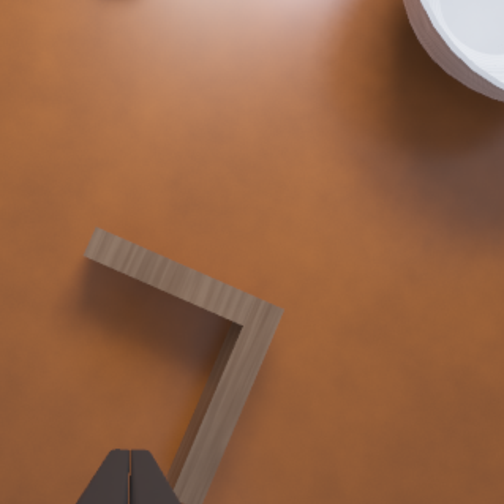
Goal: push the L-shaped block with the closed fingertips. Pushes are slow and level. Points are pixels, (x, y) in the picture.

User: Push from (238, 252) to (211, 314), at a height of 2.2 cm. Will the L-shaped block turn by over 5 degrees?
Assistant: No
